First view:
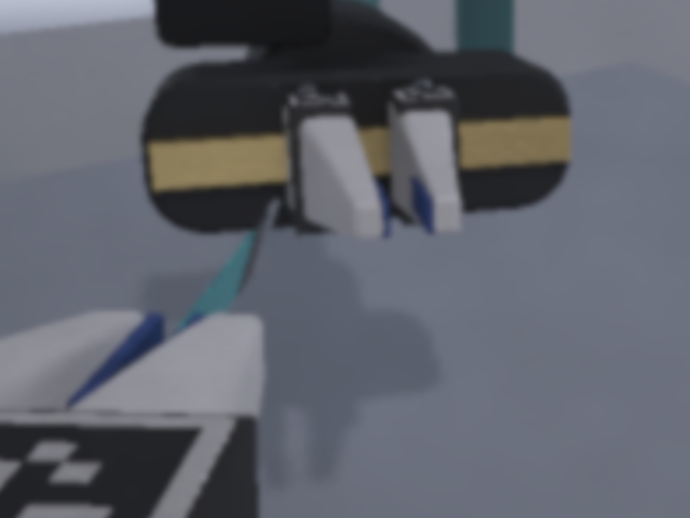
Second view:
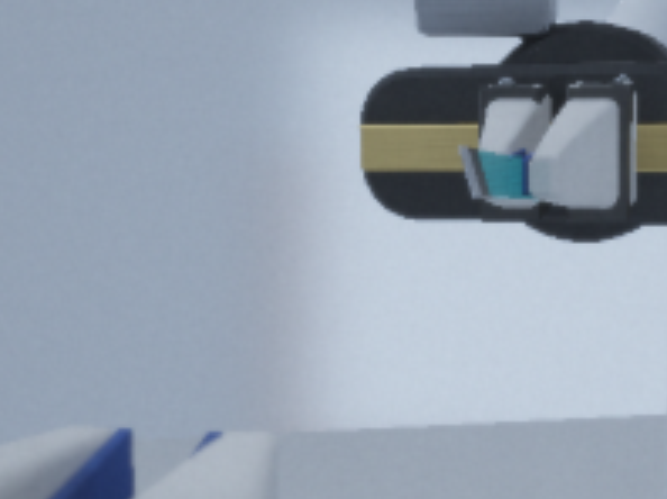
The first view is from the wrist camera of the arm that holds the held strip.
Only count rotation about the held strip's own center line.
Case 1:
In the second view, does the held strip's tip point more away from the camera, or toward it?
toward
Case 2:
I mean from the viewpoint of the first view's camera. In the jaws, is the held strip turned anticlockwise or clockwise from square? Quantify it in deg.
18° clockwise
